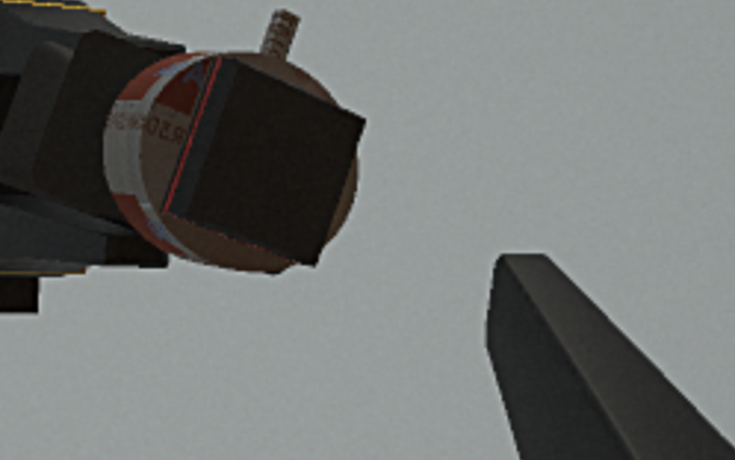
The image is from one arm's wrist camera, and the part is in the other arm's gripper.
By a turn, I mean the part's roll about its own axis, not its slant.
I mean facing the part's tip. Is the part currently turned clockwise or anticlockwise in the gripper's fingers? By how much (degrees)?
clockwise, 17°
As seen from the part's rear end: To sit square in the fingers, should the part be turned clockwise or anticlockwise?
clockwise
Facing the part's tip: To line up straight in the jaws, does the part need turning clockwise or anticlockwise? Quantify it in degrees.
anticlockwise, 17°
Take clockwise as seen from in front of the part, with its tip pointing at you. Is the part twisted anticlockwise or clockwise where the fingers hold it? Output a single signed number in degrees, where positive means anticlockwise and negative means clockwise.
-17
